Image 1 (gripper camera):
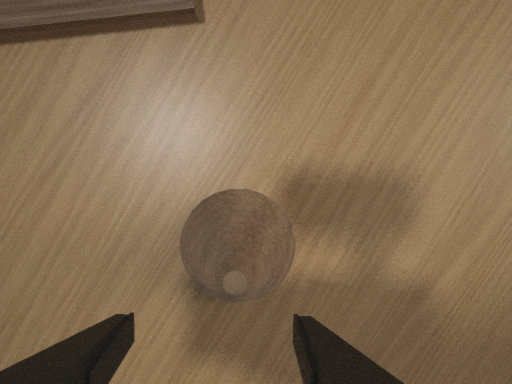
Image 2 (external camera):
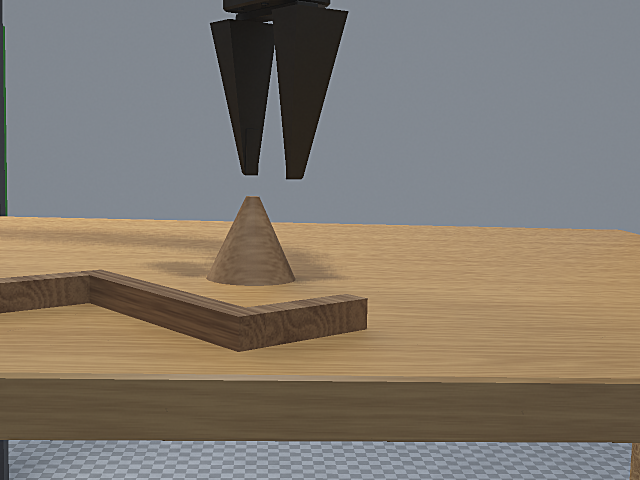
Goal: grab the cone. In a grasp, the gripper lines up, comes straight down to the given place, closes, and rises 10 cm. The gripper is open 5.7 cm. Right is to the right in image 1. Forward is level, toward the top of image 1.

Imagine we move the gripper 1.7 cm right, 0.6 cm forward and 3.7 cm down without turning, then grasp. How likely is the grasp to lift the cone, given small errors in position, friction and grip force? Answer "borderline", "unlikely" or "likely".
borderline
